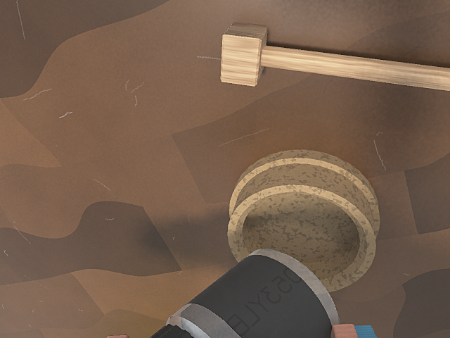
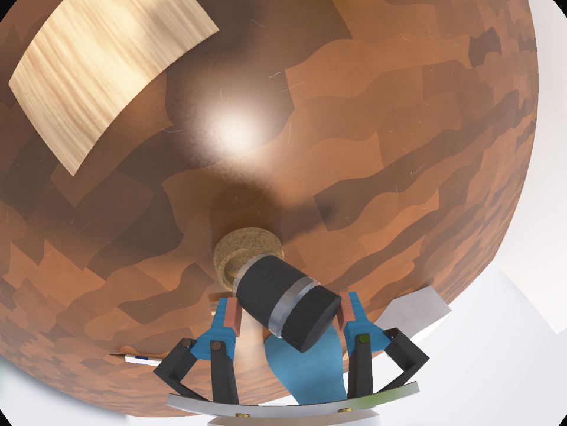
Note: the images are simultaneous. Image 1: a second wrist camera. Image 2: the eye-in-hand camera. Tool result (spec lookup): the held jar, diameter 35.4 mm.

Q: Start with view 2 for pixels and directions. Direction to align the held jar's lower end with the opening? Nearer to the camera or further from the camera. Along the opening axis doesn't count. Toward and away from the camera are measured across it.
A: Further

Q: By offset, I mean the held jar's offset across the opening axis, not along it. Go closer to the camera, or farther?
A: Farther.

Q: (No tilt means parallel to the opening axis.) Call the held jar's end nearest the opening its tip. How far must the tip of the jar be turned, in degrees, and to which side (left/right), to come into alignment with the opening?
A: 32 degrees, right

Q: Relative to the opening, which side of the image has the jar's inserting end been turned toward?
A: Left

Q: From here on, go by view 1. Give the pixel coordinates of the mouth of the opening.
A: (298, 244)

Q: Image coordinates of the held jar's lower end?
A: (292, 296)

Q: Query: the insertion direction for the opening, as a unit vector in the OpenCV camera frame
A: [0.22, -0.54, 0.81]

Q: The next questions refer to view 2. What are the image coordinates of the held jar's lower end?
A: (254, 277)

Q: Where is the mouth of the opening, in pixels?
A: (252, 272)

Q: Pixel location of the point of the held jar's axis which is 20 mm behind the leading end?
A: (279, 296)

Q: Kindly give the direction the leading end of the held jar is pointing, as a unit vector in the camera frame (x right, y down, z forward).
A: [-0.75, -0.35, 0.56]

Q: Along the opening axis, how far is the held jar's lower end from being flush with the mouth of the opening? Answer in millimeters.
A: 13 mm

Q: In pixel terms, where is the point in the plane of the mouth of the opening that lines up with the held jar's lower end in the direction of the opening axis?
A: (250, 262)

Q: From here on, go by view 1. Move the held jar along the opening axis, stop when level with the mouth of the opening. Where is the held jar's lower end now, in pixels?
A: (296, 265)
